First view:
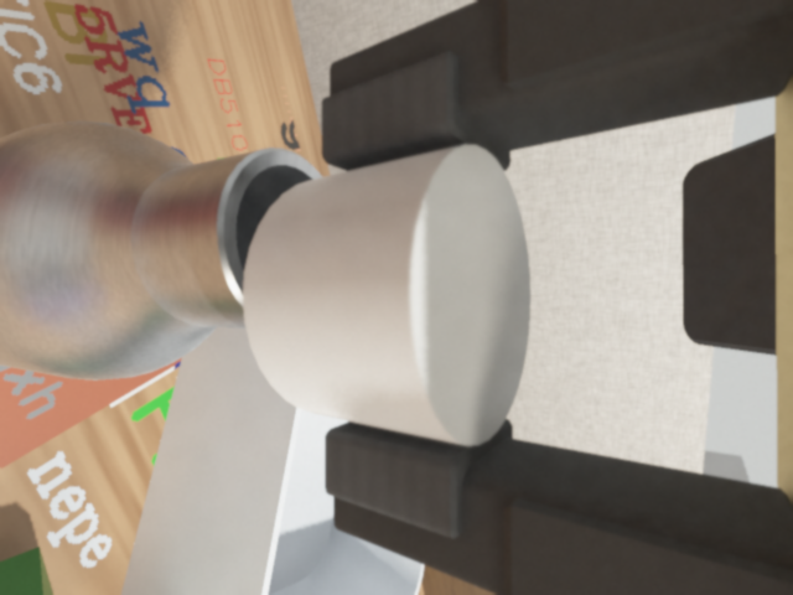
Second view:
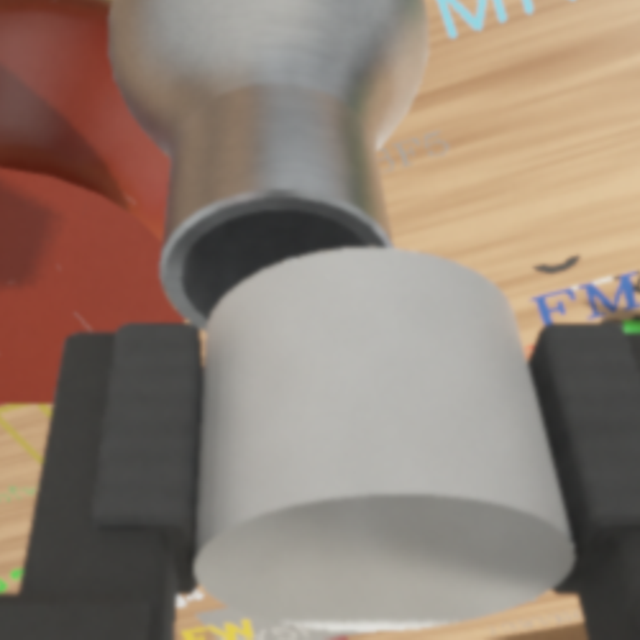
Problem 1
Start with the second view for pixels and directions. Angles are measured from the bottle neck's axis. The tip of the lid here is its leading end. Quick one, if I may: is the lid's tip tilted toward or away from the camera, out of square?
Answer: Toward
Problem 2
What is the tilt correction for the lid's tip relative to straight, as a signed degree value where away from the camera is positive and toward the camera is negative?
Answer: +5.9°
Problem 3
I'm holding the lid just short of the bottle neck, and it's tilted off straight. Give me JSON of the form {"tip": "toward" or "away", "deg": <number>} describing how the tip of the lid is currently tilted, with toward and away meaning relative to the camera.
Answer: {"tip": "toward", "deg": 5.9}
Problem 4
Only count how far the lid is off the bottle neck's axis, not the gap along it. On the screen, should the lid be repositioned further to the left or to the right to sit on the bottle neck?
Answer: It should be repositioned further to the left.
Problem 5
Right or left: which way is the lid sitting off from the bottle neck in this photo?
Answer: right
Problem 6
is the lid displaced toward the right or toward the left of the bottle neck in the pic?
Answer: toward the right
